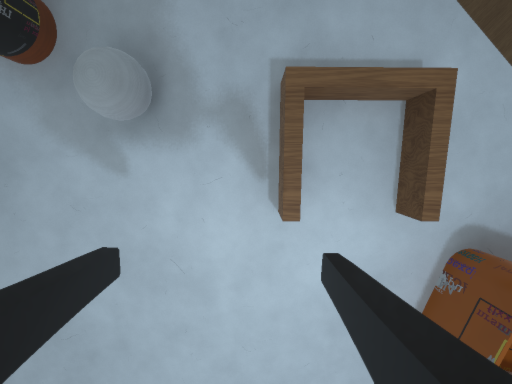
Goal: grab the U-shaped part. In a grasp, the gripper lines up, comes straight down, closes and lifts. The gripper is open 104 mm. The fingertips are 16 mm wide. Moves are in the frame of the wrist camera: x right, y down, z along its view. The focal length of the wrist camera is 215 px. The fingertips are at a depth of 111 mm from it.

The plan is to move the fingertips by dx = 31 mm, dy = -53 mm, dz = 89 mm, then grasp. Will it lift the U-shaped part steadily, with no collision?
Yes

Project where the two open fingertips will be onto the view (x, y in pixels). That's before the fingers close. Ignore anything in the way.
[213, 172] and [325, 176]

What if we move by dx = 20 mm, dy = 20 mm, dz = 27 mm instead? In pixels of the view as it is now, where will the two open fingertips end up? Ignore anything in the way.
[177, 279] and [339, 283]

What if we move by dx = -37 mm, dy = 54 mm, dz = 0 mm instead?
[46, 365] and [249, 369]

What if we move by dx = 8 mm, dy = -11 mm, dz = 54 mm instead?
[175, 224] and [310, 228]

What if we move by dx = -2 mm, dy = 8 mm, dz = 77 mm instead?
[173, 241] and [292, 244]
